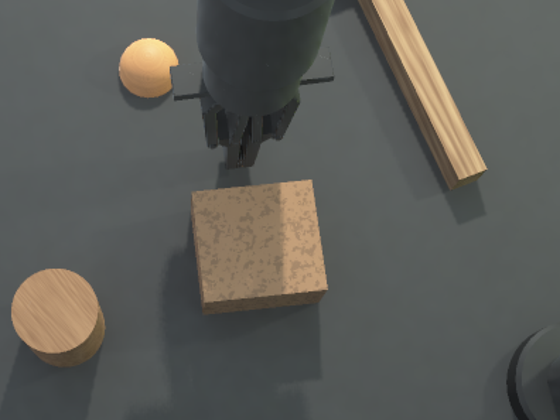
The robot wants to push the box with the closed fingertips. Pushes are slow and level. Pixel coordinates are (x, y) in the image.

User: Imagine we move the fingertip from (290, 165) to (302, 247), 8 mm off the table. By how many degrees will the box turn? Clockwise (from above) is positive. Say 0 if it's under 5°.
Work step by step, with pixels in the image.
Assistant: In the image, it goes mostly down.
The center of mass is at (256, 248). Projected to the push's height, it's at (255, 252).
The push's line passes right of the center of mass.
Pushing down, right of the center of mass, turns it clockwise.
Answer: 33
